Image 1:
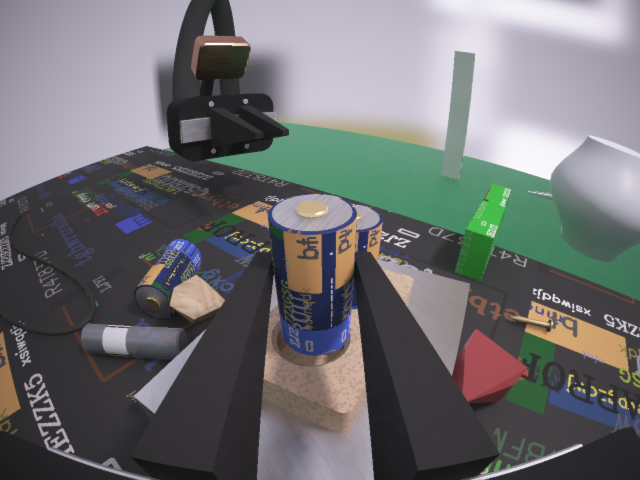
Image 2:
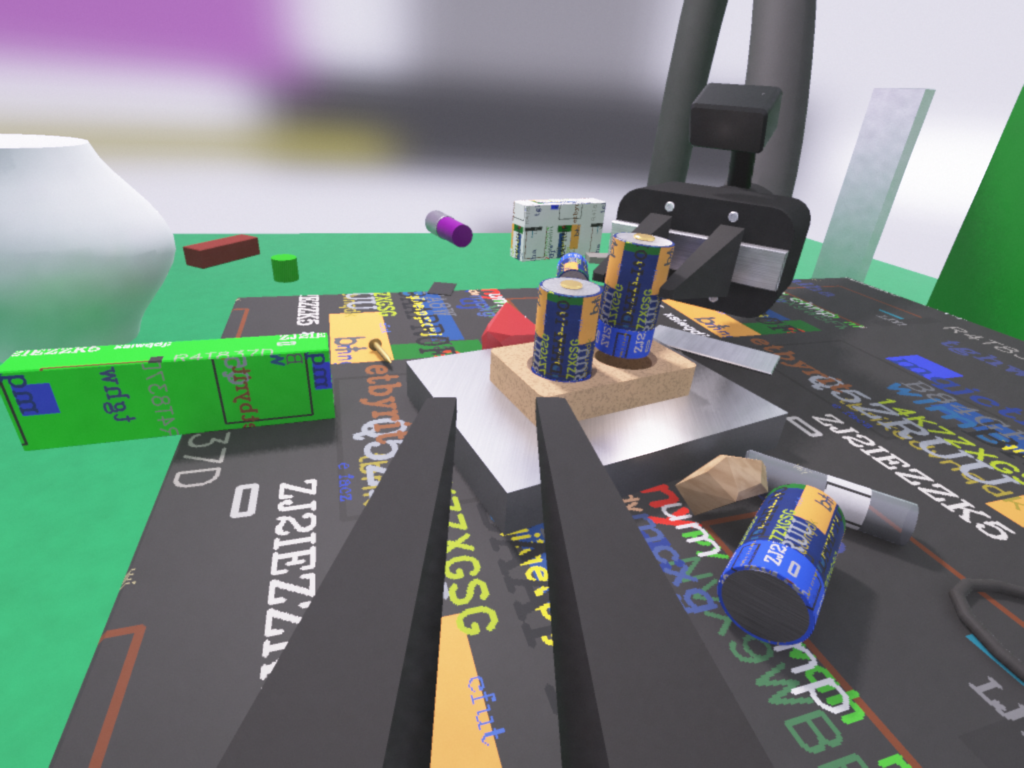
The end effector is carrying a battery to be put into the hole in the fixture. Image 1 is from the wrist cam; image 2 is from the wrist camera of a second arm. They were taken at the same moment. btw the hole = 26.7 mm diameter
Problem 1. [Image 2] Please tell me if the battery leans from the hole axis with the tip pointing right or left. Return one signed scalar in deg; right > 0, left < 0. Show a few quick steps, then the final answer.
Tip at (621, 347)
50 mm back along its center line: (644, 239)
If it were straight, that would be at (639, 238)
The difference has a component of 4.2 px right
At about 2.42 px/mm, that's 4.2 / 2.42 = 1.7 mm
Its rear end leans asin(1.7 / 50) = 2° that way, so its tip points left
Final answer: -2
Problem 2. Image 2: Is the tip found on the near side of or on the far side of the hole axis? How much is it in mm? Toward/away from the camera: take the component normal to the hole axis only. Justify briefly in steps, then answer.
Image 2: tip at (621, 347), hole at (623, 355)
Image 1: tip at (315, 329), hole at (310, 335)
Let g be the gap along the axis, d the offset away from image 2's camera, and s the offset to the right in image 2
s ≈ -1.8 mm
In image 2 it looks 3.3 mm out along the axis: 0.92 g + 0.39 d = 3.3
In image 1 it looks 2.2 mm out along the axis: 0.69 g - 0.68 d - 0.24 s = 2.2
Solving: g = 3.3 mm, d = 0.7 mm
Final answer: Far side, 0.7 mm
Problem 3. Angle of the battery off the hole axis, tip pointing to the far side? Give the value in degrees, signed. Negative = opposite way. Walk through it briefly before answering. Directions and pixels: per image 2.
If it were straight, the battery would be seen about 68° from end-on
It's seen about 69° from end-on
Its rear end leans 69 - 68 = 1° to the far side, so its tip points to the near side
Final answer: -1
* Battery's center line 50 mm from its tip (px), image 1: (312, 210)
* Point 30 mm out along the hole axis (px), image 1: (310, 272)
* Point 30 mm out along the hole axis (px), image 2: (634, 293)
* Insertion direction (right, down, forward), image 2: [-0.06, 0.88, 0.46]
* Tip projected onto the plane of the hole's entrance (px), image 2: (619, 354)
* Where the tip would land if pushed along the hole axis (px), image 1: (315, 335)
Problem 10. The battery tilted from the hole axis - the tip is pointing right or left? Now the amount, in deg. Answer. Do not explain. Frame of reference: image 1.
Right, 1°
